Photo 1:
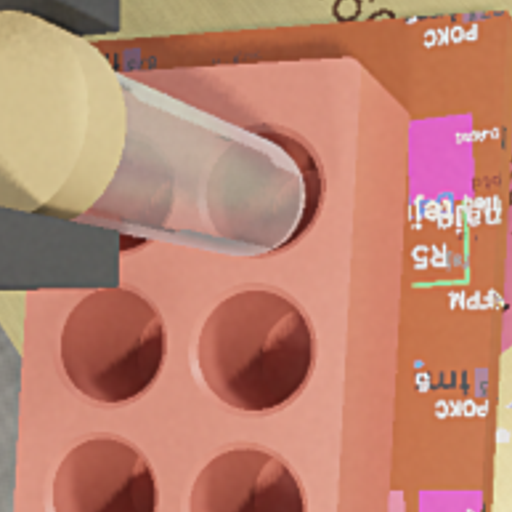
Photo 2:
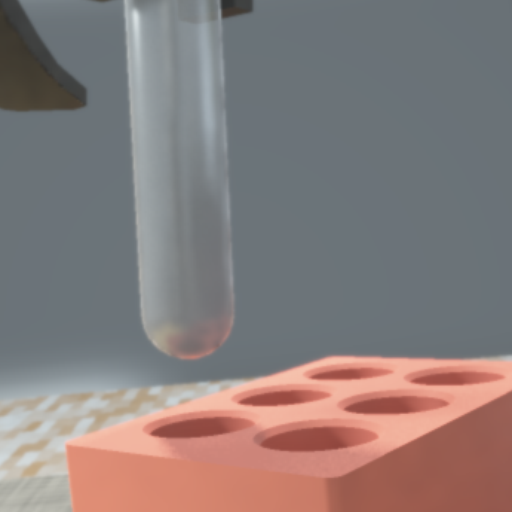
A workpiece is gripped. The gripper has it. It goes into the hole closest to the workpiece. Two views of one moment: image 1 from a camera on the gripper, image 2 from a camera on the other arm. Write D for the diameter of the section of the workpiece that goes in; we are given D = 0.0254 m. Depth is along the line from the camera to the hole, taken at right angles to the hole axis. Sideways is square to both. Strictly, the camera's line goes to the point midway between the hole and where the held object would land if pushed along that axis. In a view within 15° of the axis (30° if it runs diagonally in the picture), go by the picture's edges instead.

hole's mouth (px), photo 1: (260, 190)
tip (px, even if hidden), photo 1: (264, 203)
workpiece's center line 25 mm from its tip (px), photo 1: (222, 189)
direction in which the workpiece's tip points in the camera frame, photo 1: [0.46, -0.02, 0.89]
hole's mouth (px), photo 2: (201, 423)
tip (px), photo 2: (190, 357)
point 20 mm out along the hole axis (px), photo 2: (194, 349)
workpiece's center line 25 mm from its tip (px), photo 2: (185, 266)
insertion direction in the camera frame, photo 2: [0.09, 0.99, 0.11]
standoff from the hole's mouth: 16.6 mm
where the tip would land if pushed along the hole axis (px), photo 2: (195, 416)
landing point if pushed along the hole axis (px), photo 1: (287, 214)
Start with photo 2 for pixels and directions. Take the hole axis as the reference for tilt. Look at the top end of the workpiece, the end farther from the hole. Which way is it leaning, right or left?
Right
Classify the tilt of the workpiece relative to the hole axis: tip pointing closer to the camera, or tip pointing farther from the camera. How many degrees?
1° closer
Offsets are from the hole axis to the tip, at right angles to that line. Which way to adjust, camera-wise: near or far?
Near.
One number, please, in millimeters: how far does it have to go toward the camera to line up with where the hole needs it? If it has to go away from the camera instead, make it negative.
+8.9 mm
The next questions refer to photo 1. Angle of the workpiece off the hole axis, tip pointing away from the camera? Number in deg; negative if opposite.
0
